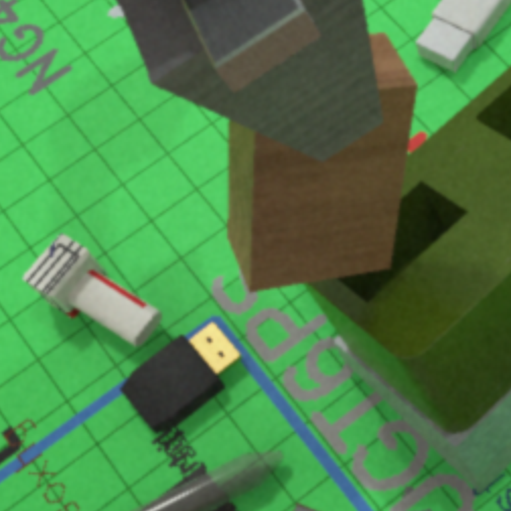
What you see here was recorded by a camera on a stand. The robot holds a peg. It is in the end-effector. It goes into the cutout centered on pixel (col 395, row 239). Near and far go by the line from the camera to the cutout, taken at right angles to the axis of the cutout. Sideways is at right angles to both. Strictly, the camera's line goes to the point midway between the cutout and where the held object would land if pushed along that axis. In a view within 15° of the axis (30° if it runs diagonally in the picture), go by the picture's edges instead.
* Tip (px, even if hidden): [308, 257]
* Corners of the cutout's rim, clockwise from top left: [323, 267], [421, 180], [468, 212], [367, 303]
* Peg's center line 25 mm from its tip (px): [315, 174]
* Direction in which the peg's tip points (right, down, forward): [-0.18, 0.67, 0.72]
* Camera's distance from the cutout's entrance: 29.2 cm
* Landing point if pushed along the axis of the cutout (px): [338, 300]
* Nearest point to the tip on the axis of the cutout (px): [369, 194]
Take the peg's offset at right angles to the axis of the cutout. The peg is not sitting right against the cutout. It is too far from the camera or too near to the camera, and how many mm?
Too near to the camera, by 7.8 mm.
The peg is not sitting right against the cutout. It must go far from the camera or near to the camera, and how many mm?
Far from the camera, by 7.8 mm.
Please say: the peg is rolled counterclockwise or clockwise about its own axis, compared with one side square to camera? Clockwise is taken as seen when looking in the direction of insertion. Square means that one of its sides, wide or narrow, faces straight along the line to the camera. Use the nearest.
Counterclockwise
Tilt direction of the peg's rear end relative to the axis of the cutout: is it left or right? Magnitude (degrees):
Right, 27°
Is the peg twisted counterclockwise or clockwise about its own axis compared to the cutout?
Clockwise
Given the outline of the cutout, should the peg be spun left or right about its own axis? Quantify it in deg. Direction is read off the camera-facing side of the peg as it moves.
Right, 18°
